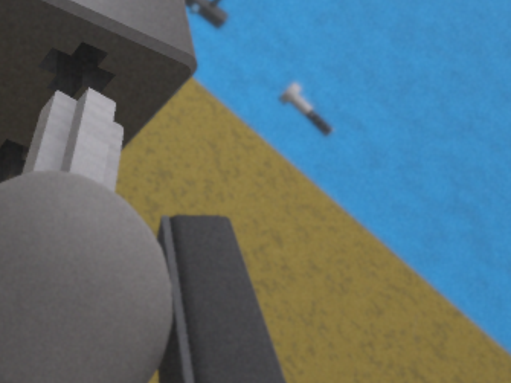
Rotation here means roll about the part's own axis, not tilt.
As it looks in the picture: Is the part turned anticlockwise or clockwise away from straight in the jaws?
Clockwise
